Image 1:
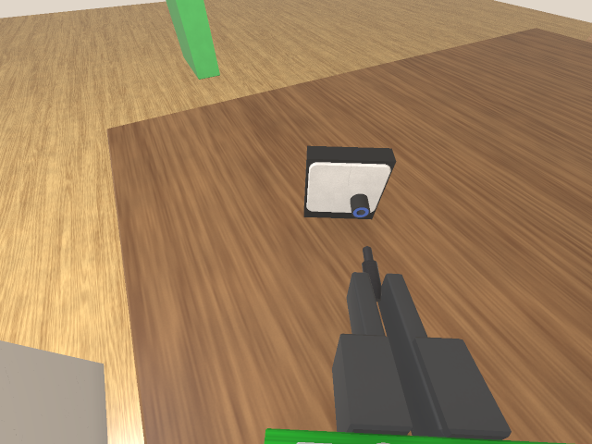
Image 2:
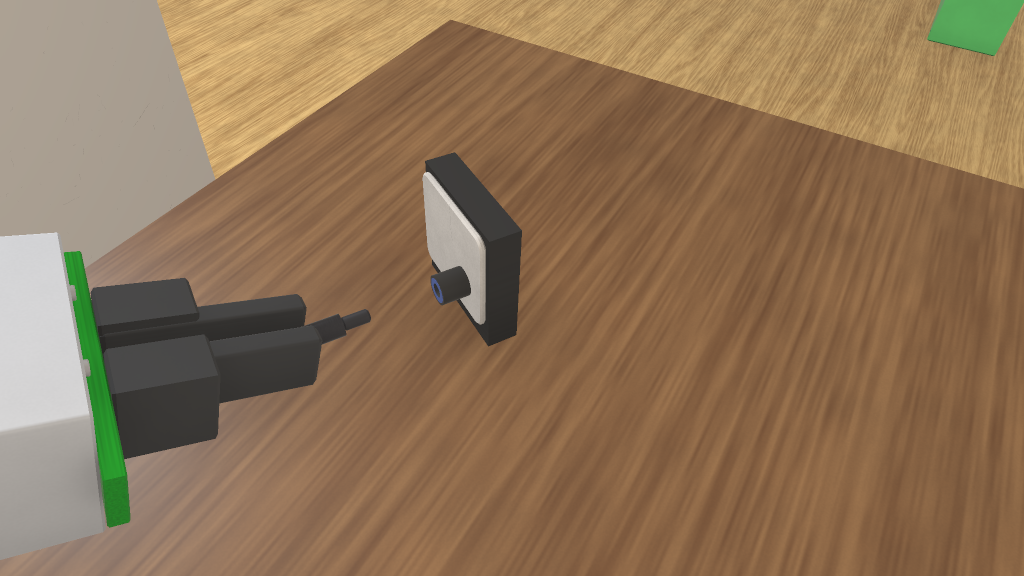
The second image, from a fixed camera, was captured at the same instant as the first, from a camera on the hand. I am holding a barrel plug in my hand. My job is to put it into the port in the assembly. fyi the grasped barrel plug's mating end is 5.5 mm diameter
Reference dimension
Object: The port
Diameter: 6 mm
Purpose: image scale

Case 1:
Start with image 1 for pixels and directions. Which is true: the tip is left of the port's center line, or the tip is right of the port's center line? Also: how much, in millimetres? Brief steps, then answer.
Tip at [366, 247], port at [360, 212]
Gap along the axis ≈ 28.8 mm
Pushed straight in, it lands at [360, 212]
Its miss has a component of 0.1 px right
Scale that way ≈ 1.49 px/mm
Offset = 0.1 / 1.49 = 0.1 mm
Final answer: Right, 0.1 mm
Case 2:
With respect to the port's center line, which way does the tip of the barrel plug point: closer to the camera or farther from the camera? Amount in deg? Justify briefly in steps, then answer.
If it were straight, the barrel plug would be seen about 59° from end-on
It's seen about 59° from end-on
Its back end leans 59 - 59 = 0°
Final answer: 0°
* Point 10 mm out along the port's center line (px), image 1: [362, 224]
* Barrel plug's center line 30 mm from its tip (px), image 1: [374, 294]
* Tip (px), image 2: [369, 314]
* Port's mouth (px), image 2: [437, 290]
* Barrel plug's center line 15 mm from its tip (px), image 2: [331, 328]
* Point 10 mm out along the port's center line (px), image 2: [414, 298]
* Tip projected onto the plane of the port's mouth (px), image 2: [437, 290]
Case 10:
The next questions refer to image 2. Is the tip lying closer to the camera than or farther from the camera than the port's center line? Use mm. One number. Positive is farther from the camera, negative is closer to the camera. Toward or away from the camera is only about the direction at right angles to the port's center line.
-0.1
